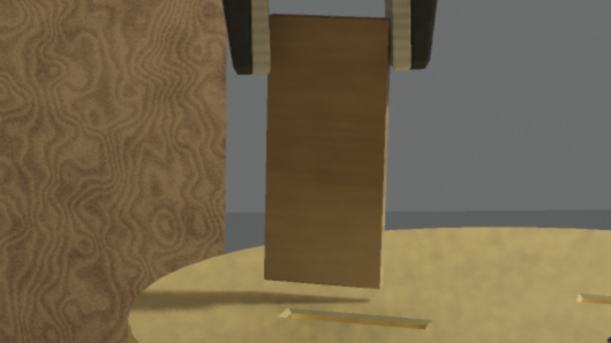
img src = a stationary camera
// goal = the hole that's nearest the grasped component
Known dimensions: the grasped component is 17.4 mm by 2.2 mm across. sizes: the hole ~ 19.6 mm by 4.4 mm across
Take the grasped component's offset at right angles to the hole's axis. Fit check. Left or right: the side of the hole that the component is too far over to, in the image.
Left
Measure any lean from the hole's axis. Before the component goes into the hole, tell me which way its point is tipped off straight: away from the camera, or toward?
Away
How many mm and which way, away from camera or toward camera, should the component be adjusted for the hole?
12.6 mm toward the camera.
